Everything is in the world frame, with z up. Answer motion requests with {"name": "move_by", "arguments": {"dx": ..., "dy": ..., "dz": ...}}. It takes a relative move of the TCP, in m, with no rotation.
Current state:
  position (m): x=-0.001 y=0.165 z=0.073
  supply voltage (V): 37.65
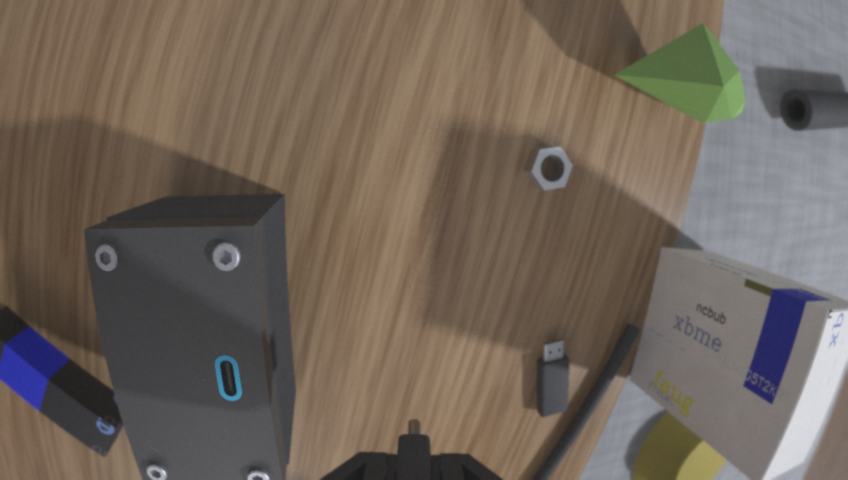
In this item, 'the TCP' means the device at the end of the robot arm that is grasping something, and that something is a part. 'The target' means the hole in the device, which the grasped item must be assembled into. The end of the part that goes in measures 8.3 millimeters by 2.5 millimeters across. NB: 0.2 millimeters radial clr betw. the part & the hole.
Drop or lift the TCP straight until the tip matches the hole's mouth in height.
{"name": "move_by", "arguments": {"dx": 0.000, "dy": 0.000, "dz": -0.008}}
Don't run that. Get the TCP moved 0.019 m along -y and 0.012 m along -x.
{"name": "move_by", "arguments": {"dx": -0.012, "dy": -0.019, "dz": 0.000}}
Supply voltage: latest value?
37.65 V
